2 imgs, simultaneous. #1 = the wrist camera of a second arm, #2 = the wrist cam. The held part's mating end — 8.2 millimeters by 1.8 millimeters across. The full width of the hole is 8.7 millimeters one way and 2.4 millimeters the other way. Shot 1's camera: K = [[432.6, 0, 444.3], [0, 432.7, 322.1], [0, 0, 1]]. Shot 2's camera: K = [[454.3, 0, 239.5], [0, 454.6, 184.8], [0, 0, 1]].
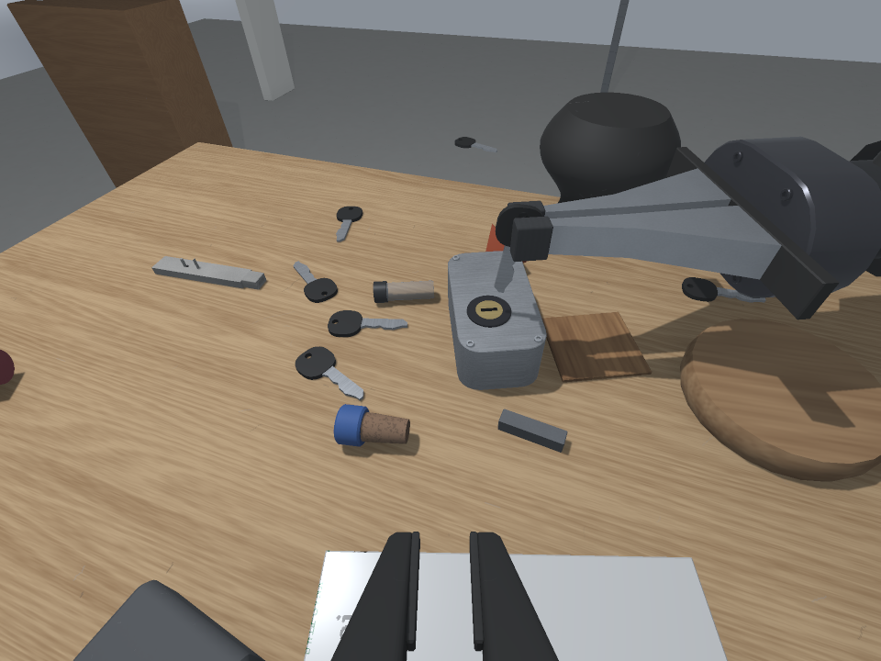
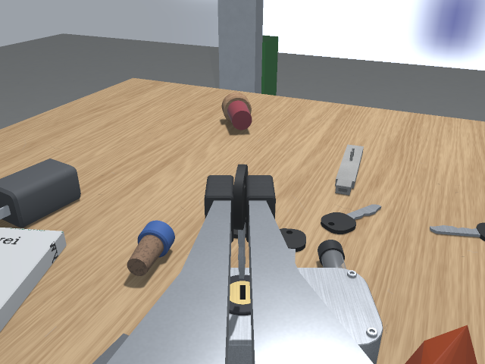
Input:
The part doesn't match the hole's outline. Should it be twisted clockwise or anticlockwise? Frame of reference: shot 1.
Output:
anticlockwise
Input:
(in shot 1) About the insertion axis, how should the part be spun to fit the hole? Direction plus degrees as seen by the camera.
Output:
CCW 7°
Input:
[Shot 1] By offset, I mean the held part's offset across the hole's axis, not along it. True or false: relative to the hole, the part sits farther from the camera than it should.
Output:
True
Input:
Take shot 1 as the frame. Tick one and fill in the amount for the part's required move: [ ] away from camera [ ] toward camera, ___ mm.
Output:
Toward camera, 1 mm
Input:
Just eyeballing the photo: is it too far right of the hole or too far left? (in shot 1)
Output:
It's too far right.
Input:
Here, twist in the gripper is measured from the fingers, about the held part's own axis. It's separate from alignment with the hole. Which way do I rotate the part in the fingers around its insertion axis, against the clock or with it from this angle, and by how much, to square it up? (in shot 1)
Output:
Against the clock, 7°
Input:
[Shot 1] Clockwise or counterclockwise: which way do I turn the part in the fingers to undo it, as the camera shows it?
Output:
counterclockwise
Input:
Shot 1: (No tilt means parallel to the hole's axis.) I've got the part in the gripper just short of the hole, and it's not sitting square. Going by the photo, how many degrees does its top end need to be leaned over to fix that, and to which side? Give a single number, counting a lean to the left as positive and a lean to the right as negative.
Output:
8°
